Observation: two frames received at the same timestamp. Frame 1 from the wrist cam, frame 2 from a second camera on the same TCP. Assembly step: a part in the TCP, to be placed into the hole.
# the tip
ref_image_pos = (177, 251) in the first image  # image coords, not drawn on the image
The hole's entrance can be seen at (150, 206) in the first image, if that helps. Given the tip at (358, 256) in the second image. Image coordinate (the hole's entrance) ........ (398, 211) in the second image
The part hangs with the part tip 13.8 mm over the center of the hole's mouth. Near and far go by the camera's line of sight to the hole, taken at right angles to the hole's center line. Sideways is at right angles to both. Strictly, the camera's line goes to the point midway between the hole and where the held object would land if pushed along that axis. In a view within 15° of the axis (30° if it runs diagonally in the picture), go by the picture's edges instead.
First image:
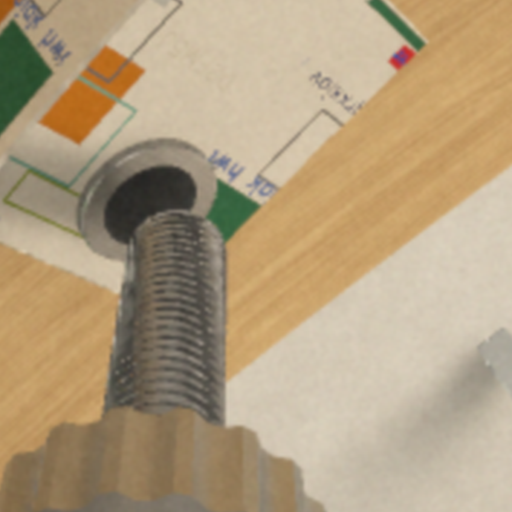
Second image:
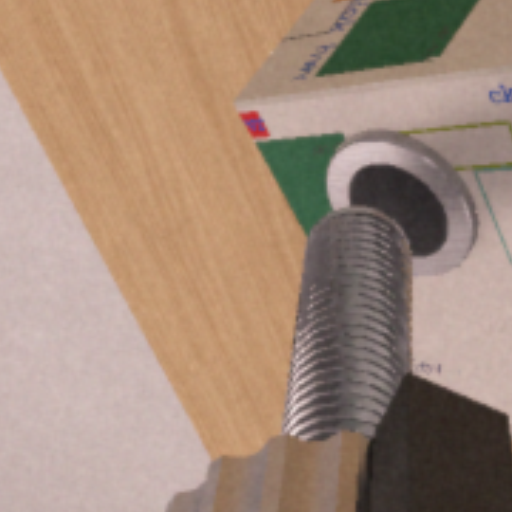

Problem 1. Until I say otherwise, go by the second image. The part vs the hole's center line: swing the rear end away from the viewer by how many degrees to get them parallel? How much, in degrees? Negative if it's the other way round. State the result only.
+29
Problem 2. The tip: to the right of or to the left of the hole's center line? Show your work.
Tip at (358, 256), hole at (398, 211)
Gap along the axis ≈ 13.8 mm
Pushed straight in, it lands at (391, 206)
Its miss has a component of 8.1 px to the left
Scale that way ≈ 5.51 px/mm
Offset = 8.1 / 5.51 = 1.5 mm
So: left
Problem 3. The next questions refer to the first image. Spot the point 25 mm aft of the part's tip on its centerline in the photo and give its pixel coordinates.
(172, 311)
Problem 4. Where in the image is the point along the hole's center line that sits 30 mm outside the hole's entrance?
(214, 297)
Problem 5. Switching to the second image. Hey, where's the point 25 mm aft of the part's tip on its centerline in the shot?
(354, 325)
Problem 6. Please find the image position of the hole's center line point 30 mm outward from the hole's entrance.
(323, 323)
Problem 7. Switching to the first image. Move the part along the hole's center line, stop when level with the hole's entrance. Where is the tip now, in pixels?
(149, 211)
